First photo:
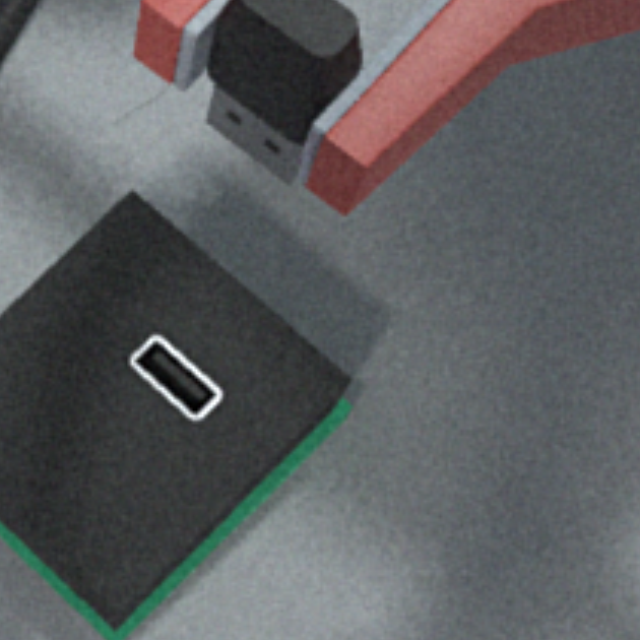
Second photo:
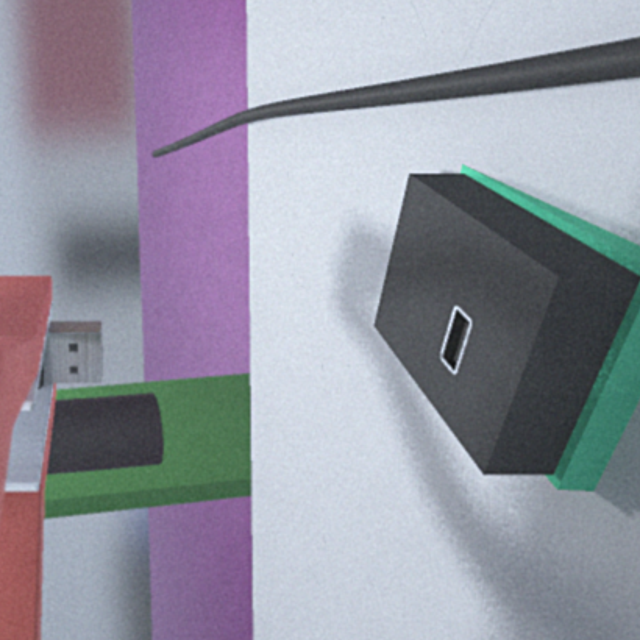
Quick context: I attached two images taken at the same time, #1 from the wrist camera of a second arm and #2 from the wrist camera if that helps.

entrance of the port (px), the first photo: (175, 377)
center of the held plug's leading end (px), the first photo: (259, 141)
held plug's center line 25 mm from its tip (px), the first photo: (292, 29)
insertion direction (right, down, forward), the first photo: [0.07, 0.33, 0.94]
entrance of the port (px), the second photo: (455, 340)
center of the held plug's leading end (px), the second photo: (102, 352)
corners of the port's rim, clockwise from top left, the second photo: (456, 307), (470, 322), (454, 372), (441, 357)
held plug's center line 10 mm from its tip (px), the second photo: (52, 352)
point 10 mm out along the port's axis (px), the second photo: (407, 340)
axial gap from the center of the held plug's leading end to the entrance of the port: 73.4 mm
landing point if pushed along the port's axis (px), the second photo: (467, 352)
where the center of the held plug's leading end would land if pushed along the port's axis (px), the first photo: (194, 358)
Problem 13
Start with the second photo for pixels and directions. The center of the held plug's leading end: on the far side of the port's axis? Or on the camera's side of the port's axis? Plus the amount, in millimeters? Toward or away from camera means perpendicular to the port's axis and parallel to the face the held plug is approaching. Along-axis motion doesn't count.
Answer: camera's side, 3.3 mm
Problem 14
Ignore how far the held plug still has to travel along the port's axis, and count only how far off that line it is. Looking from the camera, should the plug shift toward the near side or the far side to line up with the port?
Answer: Far side
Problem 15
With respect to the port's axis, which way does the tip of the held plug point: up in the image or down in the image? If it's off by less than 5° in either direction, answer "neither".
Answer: neither
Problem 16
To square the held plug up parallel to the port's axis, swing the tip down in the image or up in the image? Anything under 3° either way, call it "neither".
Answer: neither
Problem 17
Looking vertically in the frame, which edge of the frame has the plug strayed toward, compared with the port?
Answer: The bottom edge
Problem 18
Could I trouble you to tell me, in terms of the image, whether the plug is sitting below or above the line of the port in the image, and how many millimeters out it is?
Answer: Below, 2.4 mm
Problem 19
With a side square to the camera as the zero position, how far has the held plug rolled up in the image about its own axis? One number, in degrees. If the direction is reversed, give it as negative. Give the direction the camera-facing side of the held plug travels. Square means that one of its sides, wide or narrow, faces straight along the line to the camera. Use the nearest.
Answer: -35
